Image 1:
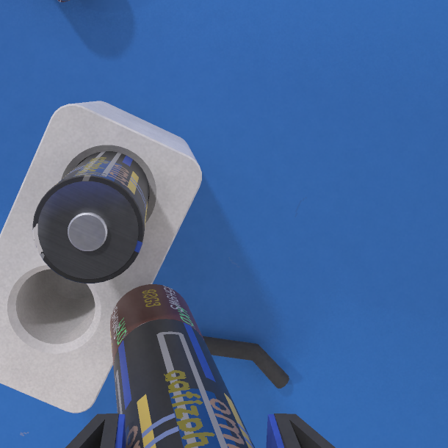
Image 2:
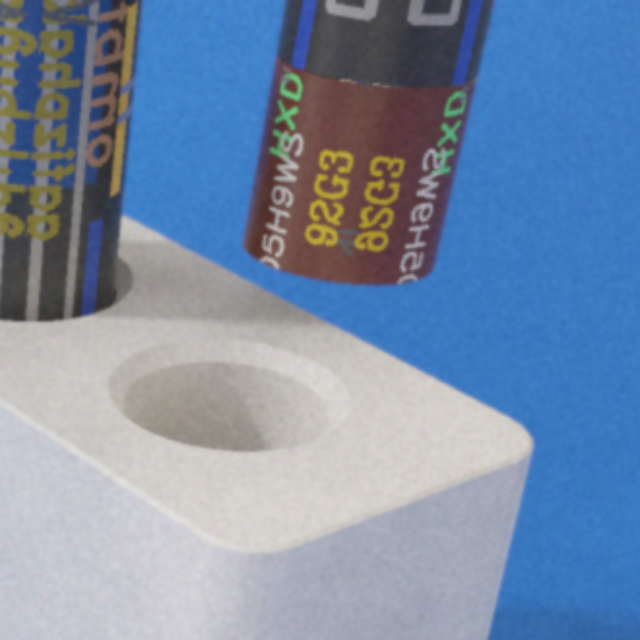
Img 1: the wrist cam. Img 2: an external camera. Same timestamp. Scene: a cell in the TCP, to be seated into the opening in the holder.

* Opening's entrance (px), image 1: (54, 309)
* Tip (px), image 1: (150, 322)
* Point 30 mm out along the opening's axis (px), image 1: (24, 369)
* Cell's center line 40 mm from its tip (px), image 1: (176, 418)
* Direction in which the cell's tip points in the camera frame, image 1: [-0.13, -0.14, 0.98]
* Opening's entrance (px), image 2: (228, 393)
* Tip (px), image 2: (337, 257)
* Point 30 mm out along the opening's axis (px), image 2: (266, 114)
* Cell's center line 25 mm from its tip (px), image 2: (383, 25)
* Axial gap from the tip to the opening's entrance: 6 mm
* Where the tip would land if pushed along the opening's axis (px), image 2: (329, 303)
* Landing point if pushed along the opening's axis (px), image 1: (151, 313)
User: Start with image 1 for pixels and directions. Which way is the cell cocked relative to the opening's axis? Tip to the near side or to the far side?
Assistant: Far side
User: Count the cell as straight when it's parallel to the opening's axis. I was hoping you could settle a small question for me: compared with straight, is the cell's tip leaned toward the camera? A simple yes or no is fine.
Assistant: No
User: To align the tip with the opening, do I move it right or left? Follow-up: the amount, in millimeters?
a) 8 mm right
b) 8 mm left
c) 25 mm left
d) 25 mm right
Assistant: c
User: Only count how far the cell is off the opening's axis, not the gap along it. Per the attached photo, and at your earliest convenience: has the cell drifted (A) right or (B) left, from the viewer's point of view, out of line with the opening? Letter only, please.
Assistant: A
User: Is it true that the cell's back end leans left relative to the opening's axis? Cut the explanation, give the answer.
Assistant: No
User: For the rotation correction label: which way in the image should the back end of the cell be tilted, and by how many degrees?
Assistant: Left, 7.4°
